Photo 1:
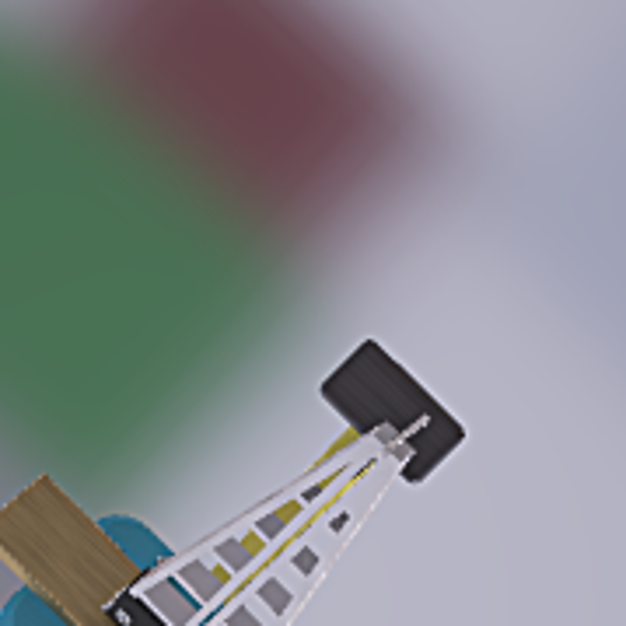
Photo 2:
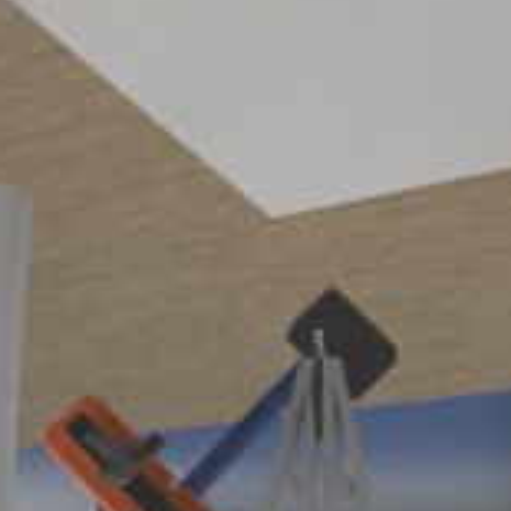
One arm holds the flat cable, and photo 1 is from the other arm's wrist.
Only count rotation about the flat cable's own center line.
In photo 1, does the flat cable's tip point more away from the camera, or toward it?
Toward
